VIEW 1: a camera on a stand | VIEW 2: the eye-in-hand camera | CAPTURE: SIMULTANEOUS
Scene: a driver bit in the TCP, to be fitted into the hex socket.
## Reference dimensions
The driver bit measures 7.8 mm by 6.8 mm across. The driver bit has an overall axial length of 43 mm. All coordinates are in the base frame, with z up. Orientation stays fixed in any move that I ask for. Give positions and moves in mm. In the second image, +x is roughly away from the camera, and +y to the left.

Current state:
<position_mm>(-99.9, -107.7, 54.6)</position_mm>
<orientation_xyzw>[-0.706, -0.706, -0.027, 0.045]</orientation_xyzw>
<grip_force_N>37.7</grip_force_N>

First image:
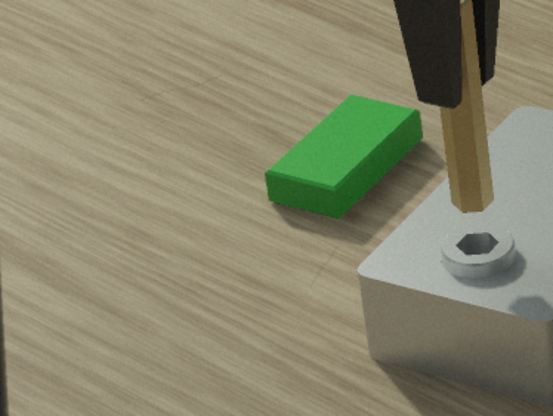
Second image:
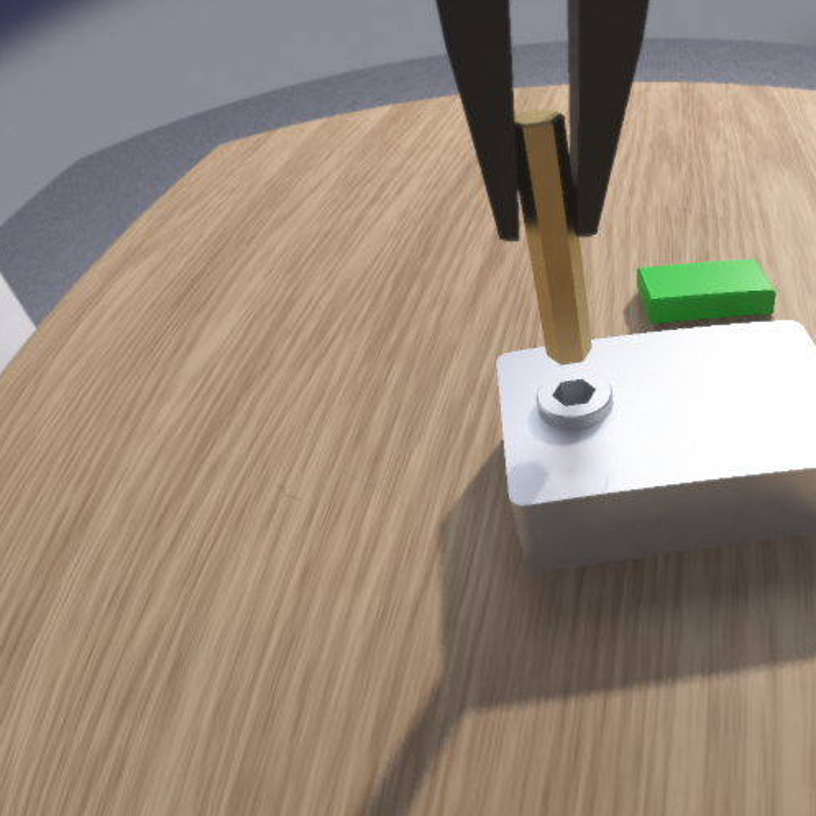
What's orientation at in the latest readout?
[-0.706, -0.706, -0.027, 0.045]
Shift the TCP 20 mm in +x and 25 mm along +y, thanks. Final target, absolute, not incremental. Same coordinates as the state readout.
(-79.9, -82.7, 54.6)
